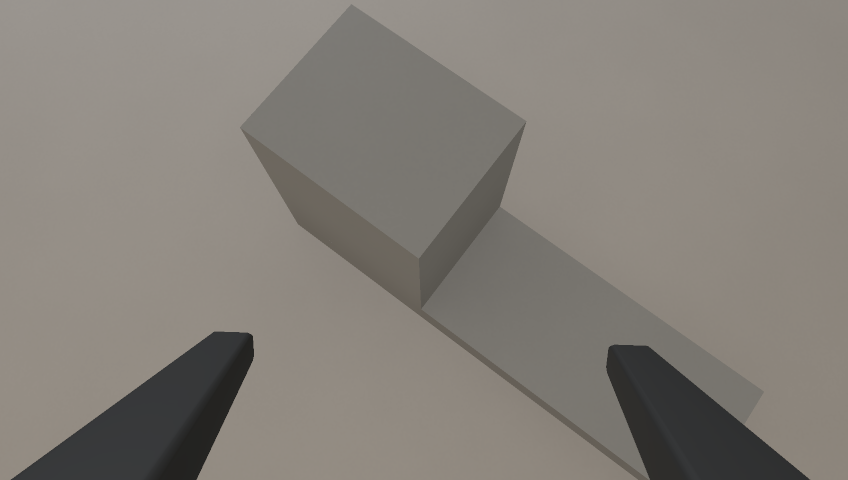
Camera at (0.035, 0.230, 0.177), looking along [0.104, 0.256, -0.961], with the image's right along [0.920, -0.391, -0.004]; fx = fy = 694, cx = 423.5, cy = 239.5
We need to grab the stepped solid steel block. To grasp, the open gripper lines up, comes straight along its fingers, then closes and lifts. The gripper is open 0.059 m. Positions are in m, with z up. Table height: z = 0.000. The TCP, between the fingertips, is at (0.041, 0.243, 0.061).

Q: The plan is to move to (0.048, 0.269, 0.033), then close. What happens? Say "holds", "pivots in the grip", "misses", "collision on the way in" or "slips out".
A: slips out

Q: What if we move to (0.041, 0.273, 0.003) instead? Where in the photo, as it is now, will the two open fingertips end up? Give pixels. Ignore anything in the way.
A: (269, 267) and (497, 275)

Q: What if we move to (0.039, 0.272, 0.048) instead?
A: (211, 219) and (514, 228)
